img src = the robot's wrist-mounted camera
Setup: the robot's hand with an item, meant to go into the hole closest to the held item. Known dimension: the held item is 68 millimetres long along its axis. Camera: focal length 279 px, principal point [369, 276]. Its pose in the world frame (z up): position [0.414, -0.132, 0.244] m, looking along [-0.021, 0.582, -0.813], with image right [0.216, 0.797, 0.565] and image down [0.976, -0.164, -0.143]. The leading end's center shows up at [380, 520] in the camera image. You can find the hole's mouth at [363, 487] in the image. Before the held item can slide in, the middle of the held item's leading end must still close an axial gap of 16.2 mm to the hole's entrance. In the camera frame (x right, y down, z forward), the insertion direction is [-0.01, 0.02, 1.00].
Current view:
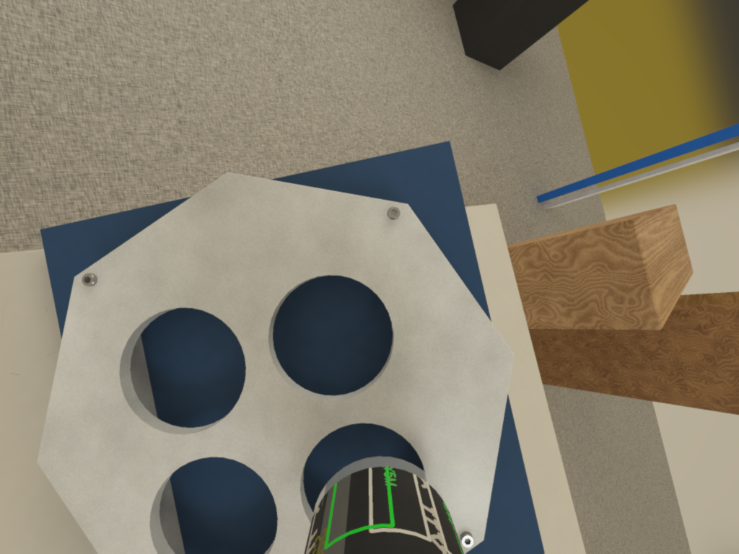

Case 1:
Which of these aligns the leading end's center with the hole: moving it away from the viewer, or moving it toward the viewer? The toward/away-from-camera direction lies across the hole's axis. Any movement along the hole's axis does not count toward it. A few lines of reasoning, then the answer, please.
Leading end at [380, 520], hole at [363, 487]
Gap along the axis ≈ 16.2 mm
Pushed straight in, it lands at [379, 491]
Its miss has a component of 4.6 px away from the viewer
Scale that way ≈ 2.17 px/mm
Offset = 4.6 / 2.17 = 2.1 mm
Answer: Toward
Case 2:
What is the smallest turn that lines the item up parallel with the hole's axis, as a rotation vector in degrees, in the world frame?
[0, -1, -1]
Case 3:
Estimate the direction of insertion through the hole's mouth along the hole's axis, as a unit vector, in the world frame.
[0.00, 0.57, -0.82]
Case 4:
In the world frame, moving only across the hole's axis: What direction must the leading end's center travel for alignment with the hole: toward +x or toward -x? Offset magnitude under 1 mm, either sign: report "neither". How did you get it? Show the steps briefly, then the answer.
Move to the right ≈ -7.3 mm, along [0.20, 0.80, 0.56]
Move away from the viewer ≈ -2.1 mm, along [0.98, -0.16, -0.11]
x: -7.3 × 0.2 + -2.1 × 0.98 = -3.5 mm
Answer: -x
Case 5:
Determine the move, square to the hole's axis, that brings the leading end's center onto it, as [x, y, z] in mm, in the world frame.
[-3.5, -5.5, -3.8]
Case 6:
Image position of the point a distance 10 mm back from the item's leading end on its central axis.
[382, 543]
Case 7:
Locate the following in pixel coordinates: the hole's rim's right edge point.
[426, 485]
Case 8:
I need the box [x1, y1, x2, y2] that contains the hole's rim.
[300, 423, 426, 551]
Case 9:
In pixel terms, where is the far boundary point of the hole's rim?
[364, 551]
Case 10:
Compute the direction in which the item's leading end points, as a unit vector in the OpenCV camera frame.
[-0.01, 0.00, 1.00]
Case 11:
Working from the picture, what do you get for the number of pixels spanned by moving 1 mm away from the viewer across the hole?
2.2
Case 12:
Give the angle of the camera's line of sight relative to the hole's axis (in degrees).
36 degrees
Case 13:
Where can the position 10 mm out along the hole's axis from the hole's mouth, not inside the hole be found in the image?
[363, 504]
